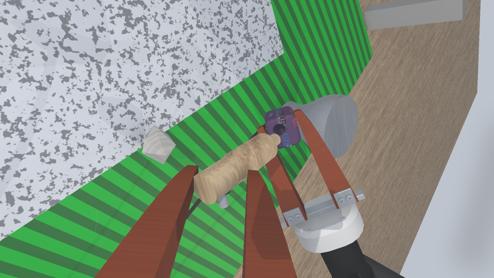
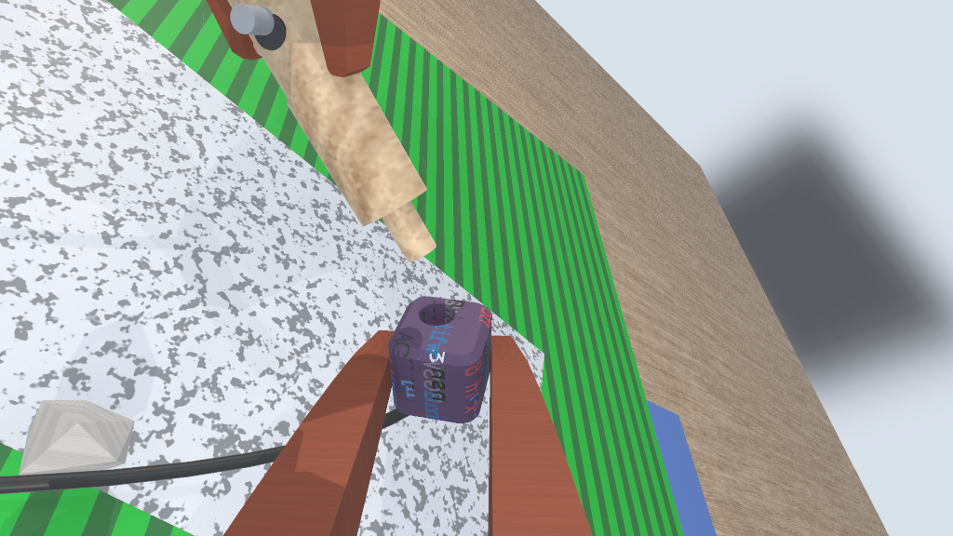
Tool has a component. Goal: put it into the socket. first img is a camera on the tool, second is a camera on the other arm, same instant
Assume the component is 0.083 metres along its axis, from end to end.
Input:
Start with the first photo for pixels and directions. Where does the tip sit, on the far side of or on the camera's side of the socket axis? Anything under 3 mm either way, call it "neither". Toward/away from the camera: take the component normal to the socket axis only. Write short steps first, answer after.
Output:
The first photo: tip at (275,139), socket at (279,130)
The second photo: tip at (422,254), socket at (437,313)
Let g be the gap along the axis, d the offset away from the first photo's camera, and s the offset to the right in the first photo
s ≈ -4.6 mm
In the first photo it looks 6.4 mm out along the axis: 0.41 g + 0.91 d + 0.02 s = 6.4
In the second photo it looks 17.7 mm out along the axis: 0.79 g - 0.57 d - 0.21 s = 17.7
Solving: g = 19.9 mm, d = -1.8 mm
So: neither
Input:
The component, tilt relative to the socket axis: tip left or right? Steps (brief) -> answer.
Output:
Tip at (275,139)
50 mm back along its center line: (238,165)
If it were straight, that would be at (281,172)
The difference has a component of 41.7 px left
At about 1.52 px/mm, that's 41.7 / 1.52 = 27.4 mm
Its tail end leans asin(27.4 / 50) = 33° that way, so its tip points right
So: Right
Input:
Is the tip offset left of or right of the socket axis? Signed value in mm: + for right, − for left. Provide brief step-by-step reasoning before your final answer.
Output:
Tip at (275,139), socket at (279,130)
Gap along the axis ≈ 19.8 mm
Pushed straight in, it lands at (273,129)
Its miss has a component of 5.3 px left
Scale that way ≈ 1.15 px/mm
Offset = 5.3 / 1.15 = 4.6 mm
So: -4.6
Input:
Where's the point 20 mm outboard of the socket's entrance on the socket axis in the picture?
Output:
(281,139)
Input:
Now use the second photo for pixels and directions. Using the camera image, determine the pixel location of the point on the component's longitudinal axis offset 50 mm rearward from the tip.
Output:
(330,98)
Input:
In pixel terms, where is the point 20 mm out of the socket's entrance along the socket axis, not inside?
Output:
(435,258)
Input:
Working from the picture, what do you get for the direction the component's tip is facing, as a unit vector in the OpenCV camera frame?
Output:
[0.48, 0.85, 0.23]
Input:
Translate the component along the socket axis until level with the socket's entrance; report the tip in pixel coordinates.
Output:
(425,307)
